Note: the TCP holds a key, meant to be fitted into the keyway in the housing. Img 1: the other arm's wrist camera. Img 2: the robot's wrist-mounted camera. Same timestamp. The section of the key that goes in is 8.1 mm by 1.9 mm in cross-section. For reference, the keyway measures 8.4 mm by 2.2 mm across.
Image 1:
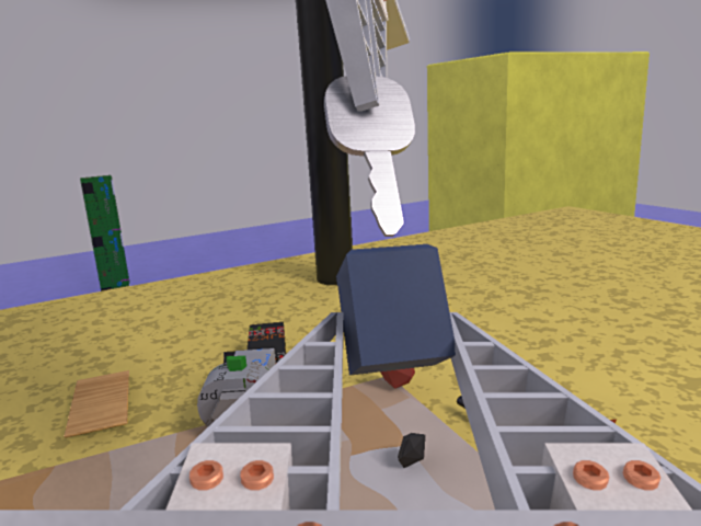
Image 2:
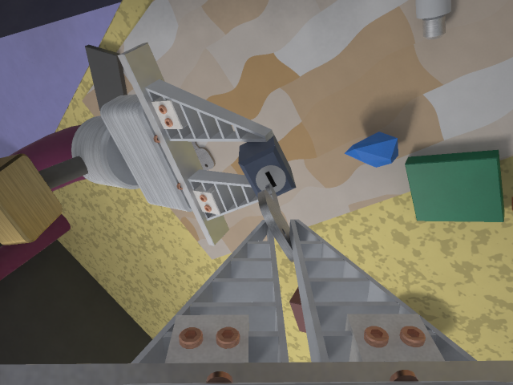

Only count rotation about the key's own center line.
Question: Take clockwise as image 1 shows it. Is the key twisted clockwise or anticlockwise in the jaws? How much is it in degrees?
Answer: Clockwise, 30 degrees
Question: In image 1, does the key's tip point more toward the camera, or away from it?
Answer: Toward
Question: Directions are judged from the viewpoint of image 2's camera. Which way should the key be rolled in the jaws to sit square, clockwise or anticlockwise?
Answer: Clockwise
